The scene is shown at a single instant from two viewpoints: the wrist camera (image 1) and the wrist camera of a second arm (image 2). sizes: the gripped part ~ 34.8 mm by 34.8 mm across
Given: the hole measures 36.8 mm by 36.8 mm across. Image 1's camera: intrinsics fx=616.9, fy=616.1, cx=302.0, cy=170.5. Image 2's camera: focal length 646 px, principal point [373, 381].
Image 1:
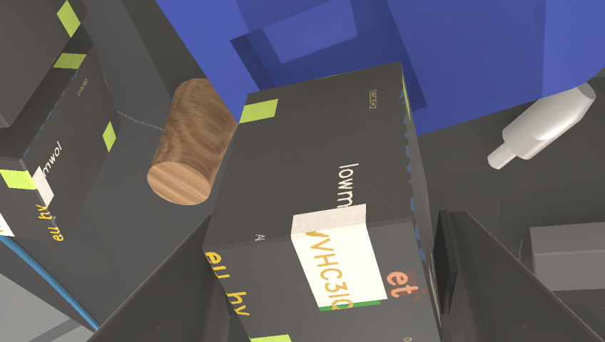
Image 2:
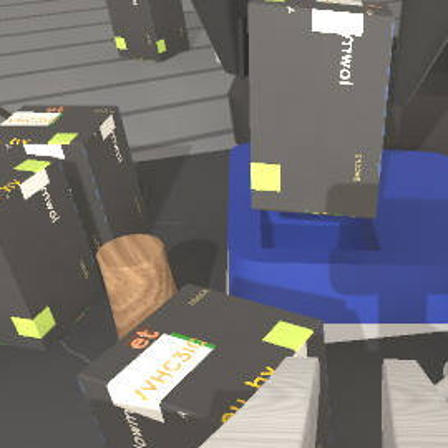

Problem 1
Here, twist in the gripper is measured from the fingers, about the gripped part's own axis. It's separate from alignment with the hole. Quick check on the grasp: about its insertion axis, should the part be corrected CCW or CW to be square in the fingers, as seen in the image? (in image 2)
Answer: CW

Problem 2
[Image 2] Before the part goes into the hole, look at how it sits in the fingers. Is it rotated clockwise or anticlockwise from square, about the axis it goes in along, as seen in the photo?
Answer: It's rotated anticlockwise from square.

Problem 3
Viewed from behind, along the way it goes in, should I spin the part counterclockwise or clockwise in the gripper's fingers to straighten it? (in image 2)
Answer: clockwise

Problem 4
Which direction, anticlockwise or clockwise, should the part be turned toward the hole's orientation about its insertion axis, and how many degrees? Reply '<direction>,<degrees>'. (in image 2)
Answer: anticlockwise,8

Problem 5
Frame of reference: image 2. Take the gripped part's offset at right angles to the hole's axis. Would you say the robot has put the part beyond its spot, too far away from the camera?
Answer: No

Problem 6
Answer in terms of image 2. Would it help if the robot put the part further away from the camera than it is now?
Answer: Yes

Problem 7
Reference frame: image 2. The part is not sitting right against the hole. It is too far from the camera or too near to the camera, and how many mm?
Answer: Too near to the camera, by 9.4 mm.

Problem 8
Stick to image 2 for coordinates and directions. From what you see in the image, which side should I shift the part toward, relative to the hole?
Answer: The right

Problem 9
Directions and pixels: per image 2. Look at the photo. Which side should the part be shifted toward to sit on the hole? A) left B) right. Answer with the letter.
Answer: B

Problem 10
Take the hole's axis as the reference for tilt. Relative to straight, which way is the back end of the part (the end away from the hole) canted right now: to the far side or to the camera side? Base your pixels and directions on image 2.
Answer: Far side

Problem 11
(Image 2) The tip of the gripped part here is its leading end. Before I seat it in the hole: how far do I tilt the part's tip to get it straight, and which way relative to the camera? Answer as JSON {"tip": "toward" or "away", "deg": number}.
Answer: {"tip": "away", "deg": 7}
